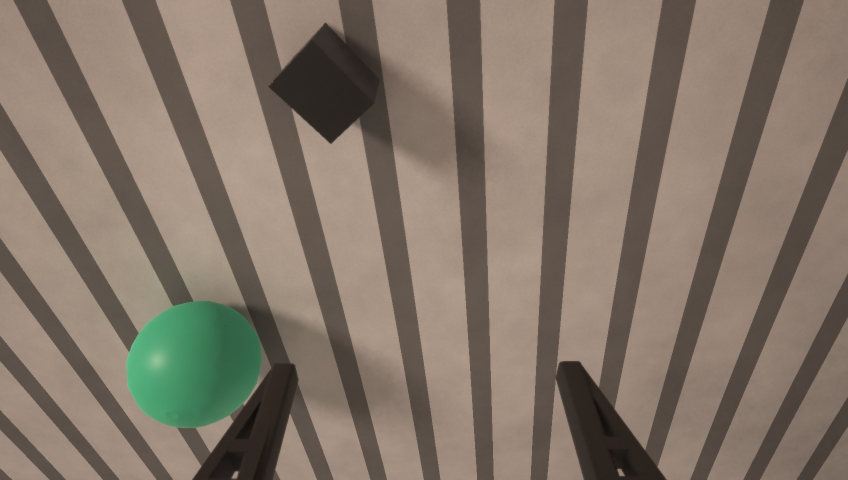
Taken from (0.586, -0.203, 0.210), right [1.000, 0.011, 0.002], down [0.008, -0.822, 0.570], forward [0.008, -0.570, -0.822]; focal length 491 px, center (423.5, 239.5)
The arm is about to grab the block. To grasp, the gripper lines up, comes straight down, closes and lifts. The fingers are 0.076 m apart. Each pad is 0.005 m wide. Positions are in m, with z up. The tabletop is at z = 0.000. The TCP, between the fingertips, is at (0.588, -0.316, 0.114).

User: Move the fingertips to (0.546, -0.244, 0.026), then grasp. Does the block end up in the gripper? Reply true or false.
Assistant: false

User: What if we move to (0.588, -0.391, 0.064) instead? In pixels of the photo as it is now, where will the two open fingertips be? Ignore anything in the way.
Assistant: (341, 394) and (506, 392)

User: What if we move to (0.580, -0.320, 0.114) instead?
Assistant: (272, 380) and (528, 378)
